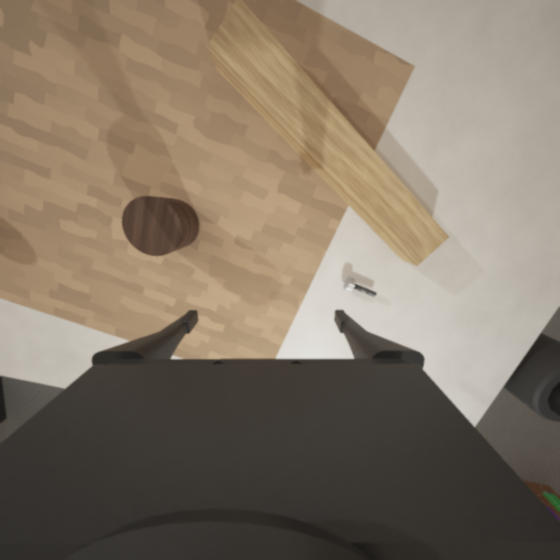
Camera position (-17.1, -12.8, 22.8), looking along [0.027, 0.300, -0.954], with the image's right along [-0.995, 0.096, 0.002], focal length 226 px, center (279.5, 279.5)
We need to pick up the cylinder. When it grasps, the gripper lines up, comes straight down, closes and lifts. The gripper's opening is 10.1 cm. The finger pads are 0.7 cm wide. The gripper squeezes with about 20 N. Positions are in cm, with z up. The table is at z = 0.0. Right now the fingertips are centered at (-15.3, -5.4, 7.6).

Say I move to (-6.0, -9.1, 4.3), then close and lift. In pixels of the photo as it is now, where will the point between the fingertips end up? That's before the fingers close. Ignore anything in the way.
(153, 268)

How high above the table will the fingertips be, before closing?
4.3 cm

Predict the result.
The fingers miss it, and close on air.

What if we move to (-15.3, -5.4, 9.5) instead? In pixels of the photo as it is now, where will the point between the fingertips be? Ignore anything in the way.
(264, 328)

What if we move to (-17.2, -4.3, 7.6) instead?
(292, 326)
